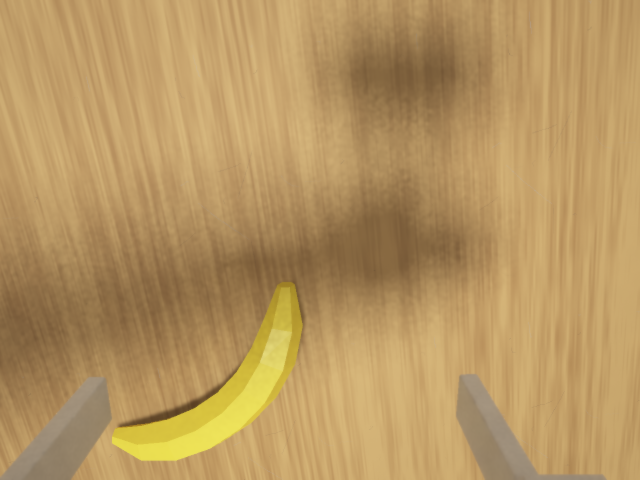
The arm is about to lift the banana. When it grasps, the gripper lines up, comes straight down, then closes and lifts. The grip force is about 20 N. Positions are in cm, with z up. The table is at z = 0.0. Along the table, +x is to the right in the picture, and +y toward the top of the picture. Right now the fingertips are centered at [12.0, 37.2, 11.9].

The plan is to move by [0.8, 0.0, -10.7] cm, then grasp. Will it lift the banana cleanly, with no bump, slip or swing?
No.

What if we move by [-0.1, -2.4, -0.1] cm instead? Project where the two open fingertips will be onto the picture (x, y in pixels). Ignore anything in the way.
[118, 467] and [444, 465]

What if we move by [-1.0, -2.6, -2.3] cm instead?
[120, 422] and [400, 419]

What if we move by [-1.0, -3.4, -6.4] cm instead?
[162, 377] and [382, 375]

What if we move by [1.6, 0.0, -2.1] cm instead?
[190, 357] and [487, 354]
